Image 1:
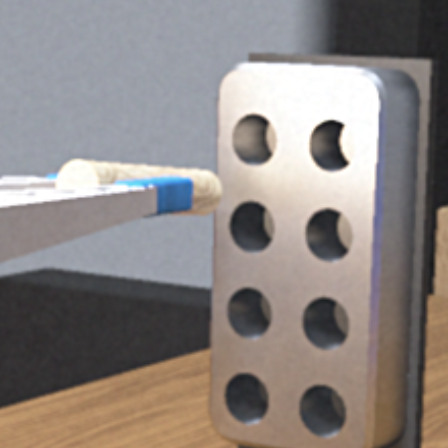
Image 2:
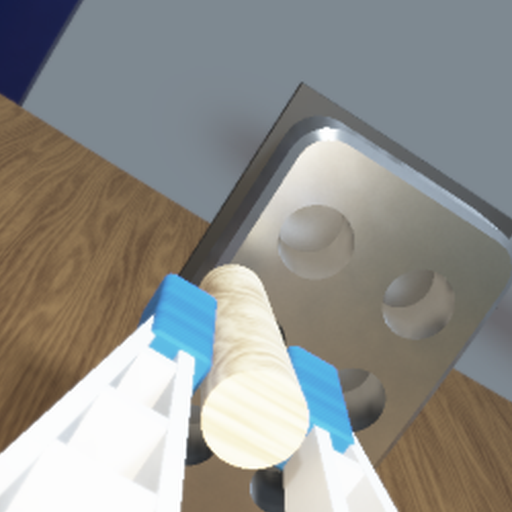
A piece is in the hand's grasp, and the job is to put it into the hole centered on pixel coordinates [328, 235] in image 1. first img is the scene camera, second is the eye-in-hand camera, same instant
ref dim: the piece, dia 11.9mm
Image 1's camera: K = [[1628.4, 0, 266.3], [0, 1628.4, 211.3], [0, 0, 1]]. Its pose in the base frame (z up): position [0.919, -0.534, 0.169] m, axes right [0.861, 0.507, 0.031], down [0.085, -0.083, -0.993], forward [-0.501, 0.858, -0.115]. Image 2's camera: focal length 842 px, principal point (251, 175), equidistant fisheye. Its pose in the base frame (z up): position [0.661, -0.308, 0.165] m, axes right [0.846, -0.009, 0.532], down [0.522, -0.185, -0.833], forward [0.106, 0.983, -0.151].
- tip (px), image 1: (202, 193)
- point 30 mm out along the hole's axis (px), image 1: (271, 246)
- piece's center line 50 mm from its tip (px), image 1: (93, 187)
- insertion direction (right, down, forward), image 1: [0.51, -0.08, 0.86]
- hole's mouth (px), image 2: (350, 401)
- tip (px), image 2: (231, 297)
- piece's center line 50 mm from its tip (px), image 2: (251, 400)
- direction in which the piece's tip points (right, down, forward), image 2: [-0.07, -0.10, 0.99]
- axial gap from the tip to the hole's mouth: 1.03 cm
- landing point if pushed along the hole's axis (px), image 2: (231, 280)
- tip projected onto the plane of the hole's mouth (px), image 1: (223, 190)

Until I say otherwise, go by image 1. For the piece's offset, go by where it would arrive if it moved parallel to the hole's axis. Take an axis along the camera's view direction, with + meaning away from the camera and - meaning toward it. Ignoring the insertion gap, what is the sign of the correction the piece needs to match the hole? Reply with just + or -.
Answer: -

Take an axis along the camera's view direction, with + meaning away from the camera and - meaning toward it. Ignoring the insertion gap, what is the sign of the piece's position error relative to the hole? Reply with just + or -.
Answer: +

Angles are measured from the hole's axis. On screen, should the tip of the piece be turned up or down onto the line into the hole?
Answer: up

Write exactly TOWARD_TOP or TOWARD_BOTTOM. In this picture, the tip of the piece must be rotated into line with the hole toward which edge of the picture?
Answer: TOWARD_TOP

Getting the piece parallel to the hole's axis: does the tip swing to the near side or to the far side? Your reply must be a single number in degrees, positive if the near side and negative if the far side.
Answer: +2

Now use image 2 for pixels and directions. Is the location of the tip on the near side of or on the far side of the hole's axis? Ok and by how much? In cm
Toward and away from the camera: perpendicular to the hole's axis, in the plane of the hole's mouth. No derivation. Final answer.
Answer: near side, 2.87 cm

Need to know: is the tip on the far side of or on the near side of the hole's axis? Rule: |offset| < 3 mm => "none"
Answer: near side
